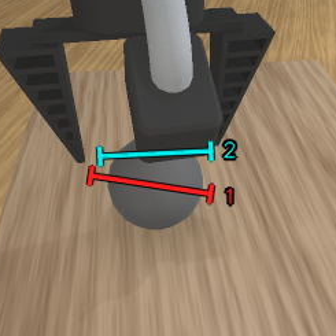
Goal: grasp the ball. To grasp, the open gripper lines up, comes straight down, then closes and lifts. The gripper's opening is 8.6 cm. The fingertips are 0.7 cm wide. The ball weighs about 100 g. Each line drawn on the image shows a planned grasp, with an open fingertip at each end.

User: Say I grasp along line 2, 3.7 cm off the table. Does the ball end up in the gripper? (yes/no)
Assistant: no
